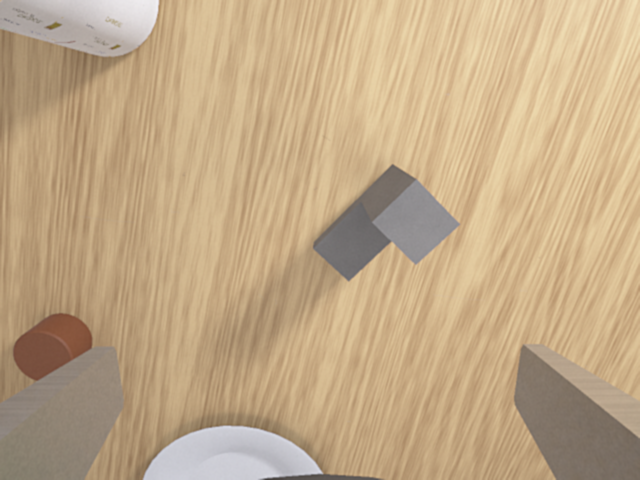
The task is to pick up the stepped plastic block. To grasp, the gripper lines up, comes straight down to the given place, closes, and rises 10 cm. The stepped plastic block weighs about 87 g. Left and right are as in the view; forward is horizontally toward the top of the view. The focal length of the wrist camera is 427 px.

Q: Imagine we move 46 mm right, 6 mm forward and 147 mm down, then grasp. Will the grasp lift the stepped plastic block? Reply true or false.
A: true

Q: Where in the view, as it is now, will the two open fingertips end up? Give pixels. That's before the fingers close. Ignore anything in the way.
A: (313, 217) and (484, 216)

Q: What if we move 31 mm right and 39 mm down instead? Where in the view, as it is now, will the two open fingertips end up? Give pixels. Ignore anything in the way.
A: (265, 306) and (556, 305)

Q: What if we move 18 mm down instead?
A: (148, 338) and (488, 336)
